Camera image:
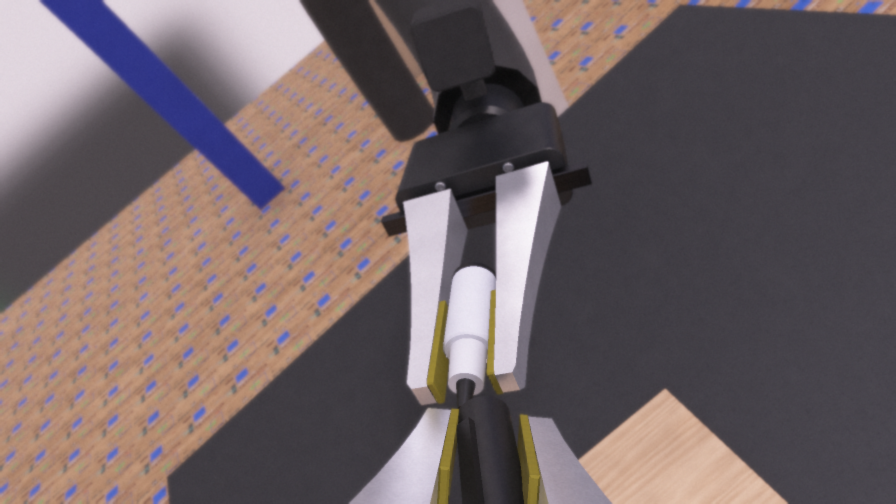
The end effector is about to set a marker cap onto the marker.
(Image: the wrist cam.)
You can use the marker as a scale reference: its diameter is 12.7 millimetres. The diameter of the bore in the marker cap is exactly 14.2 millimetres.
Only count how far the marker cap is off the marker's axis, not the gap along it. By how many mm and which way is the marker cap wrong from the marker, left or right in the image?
6 mm right

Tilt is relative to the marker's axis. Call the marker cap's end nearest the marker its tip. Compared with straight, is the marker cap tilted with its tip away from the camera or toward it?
It's tilted with its tip away from the camera.

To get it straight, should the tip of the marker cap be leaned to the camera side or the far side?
Lean it 8° to the camera side.

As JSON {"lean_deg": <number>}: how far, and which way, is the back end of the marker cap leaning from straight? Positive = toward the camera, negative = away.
{"lean_deg": 8}

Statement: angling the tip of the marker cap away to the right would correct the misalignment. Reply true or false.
true

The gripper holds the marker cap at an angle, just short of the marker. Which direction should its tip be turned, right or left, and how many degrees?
Right, 8 degrees

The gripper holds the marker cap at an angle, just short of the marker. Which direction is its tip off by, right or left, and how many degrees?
Left, 8 degrees
